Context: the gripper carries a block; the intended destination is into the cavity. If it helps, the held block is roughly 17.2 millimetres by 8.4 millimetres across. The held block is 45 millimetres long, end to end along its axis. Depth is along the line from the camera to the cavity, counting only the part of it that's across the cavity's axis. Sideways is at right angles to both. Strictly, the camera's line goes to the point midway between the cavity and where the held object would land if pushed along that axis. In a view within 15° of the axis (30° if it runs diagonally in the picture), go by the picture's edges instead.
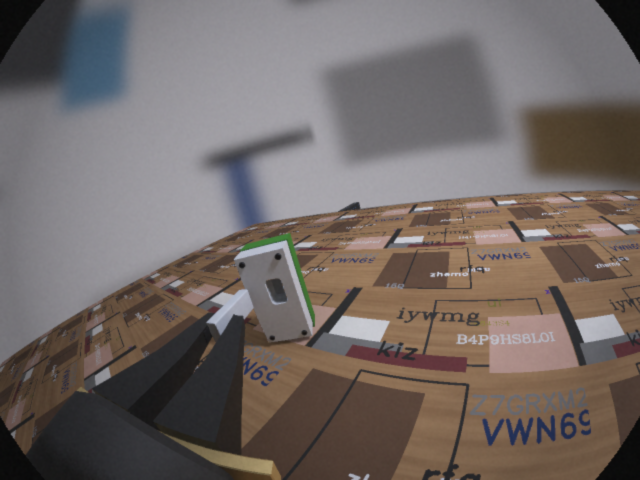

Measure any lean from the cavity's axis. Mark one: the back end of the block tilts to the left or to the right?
left
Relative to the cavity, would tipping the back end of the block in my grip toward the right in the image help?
Yes
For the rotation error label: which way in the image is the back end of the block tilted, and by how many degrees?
Left, 10°
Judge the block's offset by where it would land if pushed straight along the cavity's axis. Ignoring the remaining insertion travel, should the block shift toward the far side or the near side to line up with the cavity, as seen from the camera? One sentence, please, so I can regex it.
It should shift toward the near side.
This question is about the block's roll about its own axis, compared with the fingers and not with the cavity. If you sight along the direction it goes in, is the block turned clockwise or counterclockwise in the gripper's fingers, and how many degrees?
Counterclockwise, 10 degrees
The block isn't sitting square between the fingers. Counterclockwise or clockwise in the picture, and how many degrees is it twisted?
Counterclockwise, 10°
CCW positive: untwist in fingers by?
-10°
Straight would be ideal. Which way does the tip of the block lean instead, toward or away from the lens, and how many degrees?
Toward the lens, 7°
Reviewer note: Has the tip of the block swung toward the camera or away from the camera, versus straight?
The tip has swung 7° toward the camera.
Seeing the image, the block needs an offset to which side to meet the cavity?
The right
